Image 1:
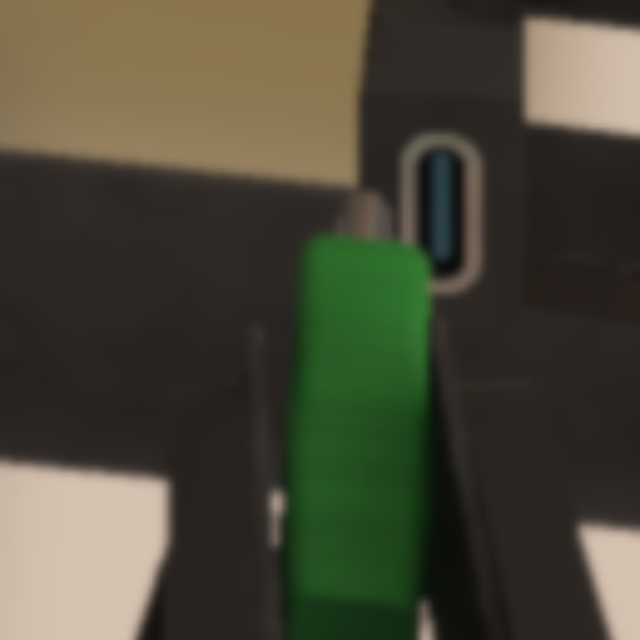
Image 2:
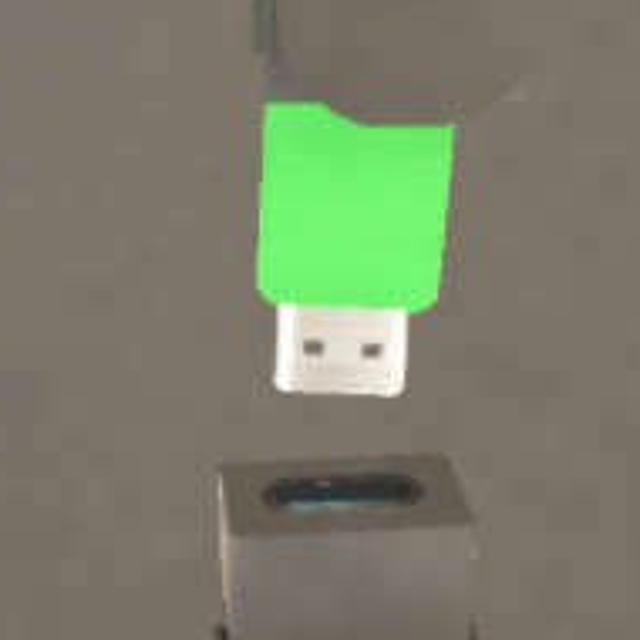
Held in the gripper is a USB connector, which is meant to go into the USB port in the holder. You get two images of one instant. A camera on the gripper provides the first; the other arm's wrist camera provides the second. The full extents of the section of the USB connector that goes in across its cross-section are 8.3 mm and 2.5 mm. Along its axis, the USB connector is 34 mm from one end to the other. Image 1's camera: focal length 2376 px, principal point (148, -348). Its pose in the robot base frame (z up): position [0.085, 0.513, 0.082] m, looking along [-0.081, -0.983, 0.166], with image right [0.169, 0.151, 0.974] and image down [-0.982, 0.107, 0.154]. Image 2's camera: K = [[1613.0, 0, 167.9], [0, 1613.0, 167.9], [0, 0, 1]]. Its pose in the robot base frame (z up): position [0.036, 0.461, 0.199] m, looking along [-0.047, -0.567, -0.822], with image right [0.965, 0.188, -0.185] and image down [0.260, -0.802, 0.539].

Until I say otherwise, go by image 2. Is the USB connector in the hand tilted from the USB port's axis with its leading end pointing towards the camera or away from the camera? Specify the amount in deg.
2 degrees away

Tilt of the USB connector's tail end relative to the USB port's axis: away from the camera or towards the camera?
towards

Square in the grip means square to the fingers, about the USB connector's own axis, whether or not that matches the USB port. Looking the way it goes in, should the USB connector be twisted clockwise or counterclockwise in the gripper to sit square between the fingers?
It should be twisted counterclockwise in the gripper.

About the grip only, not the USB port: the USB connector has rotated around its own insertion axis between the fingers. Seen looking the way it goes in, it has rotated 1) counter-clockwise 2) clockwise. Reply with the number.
2

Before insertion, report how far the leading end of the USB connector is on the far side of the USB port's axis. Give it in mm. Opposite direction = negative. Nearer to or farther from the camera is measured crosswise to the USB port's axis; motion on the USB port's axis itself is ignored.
4.1

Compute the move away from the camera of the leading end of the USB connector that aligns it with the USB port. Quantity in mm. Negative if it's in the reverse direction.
-4.1

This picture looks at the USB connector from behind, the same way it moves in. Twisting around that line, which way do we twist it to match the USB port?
Counterclockwise.

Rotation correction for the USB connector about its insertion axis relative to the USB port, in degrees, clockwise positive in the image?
-4

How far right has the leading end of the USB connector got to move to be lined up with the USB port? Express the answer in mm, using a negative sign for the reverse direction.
0.3

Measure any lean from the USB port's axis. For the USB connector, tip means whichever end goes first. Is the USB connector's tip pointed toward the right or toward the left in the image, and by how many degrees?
Toward the left, 4°
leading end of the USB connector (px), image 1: (360, 259)
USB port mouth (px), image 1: (440, 213)
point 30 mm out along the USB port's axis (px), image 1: (422, 587)
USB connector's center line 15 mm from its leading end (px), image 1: (355, 420)
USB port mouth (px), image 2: (342, 493)
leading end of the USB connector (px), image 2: (338, 387)
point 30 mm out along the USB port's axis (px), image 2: (342, 26)
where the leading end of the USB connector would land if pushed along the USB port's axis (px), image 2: (338, 461)
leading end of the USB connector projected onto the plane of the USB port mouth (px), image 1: (366, 205)
